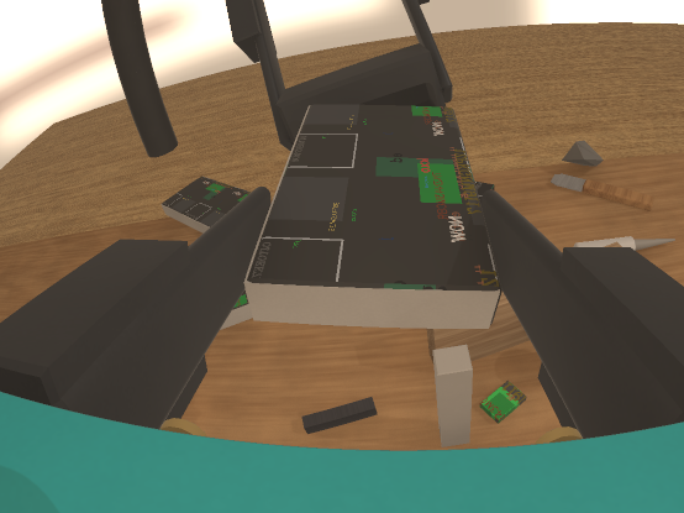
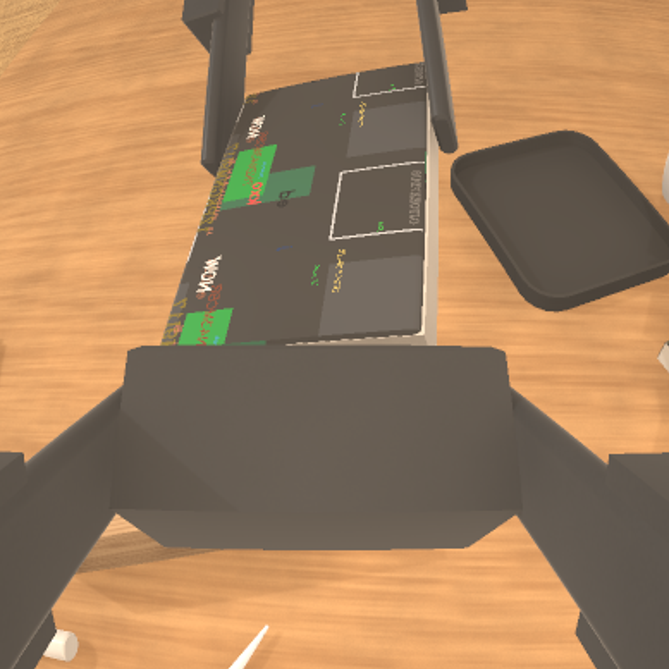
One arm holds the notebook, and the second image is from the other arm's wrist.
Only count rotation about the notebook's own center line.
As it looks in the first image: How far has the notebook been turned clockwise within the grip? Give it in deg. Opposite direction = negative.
-0.1
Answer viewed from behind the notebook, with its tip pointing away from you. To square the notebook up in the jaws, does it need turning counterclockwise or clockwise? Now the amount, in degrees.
clockwise, 0.1°
